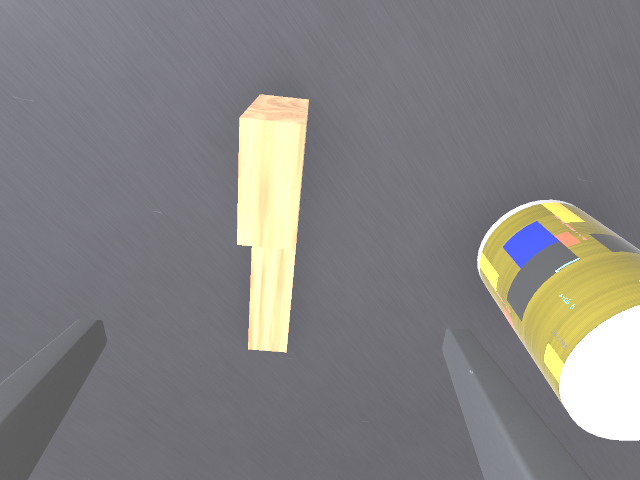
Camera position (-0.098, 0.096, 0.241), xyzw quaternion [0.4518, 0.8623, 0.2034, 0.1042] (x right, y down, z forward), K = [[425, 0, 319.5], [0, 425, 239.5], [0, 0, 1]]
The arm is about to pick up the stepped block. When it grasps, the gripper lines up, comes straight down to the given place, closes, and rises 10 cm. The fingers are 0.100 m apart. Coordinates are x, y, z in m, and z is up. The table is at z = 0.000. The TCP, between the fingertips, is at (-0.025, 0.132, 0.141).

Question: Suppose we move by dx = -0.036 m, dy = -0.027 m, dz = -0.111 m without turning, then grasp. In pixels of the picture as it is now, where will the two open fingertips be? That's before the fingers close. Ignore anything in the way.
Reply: (184, 109) and (391, 115)

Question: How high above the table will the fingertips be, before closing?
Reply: 0.030 m

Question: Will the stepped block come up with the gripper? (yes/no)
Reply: yes

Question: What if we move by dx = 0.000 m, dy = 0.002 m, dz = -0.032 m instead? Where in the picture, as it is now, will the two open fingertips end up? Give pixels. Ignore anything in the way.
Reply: (149, 276) and (424, 283)

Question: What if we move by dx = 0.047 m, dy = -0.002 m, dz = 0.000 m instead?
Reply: (46, 421) and (347, 426)
